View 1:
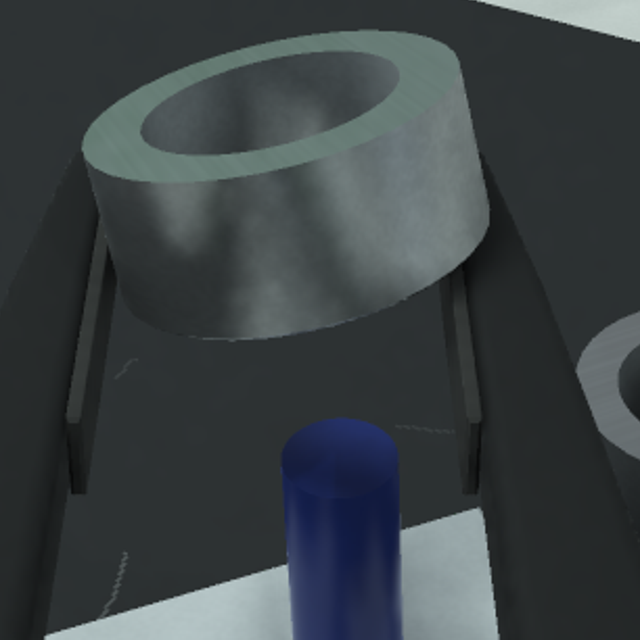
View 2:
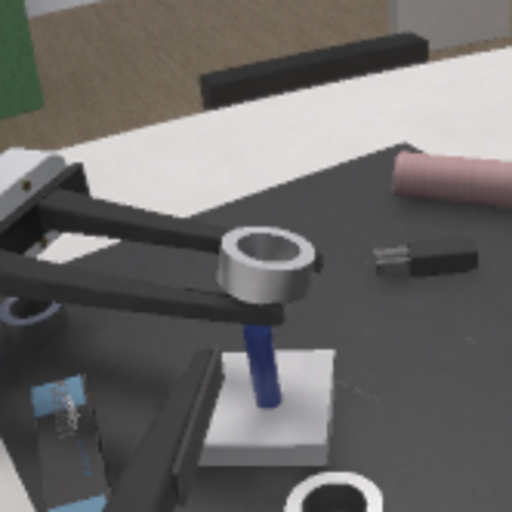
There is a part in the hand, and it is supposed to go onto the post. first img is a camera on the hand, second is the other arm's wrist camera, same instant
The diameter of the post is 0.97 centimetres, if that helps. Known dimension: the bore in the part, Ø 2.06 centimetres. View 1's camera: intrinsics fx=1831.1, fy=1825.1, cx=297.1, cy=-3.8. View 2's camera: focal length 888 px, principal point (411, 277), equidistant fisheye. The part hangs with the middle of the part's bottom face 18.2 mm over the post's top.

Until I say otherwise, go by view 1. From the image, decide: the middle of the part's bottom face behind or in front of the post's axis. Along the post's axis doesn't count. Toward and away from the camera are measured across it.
behind
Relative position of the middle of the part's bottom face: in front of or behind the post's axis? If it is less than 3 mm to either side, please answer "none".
behind
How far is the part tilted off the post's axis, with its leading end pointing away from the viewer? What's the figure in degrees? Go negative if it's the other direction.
-11.1
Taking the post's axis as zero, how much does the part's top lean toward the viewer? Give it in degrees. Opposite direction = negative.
-11.1
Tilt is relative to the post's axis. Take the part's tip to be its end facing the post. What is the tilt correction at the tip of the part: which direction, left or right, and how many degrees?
Left, 9.8°
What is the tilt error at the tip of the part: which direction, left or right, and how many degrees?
Right, 9.8°
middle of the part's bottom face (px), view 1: (305, 248)
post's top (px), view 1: (339, 457)
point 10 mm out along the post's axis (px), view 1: (335, 360)
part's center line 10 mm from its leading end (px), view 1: (277, 133)
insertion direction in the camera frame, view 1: [0.05, 0.89, 0.46]
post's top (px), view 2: (257, 329)
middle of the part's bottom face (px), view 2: (263, 282)
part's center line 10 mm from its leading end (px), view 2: (267, 255)
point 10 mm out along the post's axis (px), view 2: (253, 304)
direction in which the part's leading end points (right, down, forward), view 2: [-0.20, 0.87, 0.44]
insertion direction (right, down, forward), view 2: [0.03, 0.84, 0.54]
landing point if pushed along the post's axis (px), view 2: (270, 328)
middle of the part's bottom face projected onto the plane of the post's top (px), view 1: (314, 426)
